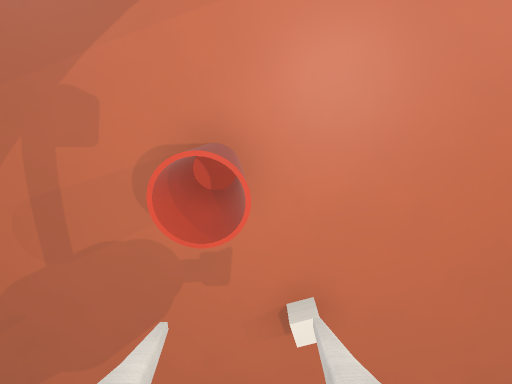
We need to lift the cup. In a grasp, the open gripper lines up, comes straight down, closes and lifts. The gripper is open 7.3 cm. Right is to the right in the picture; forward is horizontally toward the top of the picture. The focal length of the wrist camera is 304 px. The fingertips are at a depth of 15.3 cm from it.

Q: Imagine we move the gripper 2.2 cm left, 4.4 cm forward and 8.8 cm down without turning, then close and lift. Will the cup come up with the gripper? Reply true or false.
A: false

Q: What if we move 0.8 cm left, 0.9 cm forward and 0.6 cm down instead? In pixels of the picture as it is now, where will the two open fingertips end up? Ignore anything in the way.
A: [153, 302] and [296, 298]

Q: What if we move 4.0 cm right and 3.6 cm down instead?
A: [247, 283] and [366, 279]
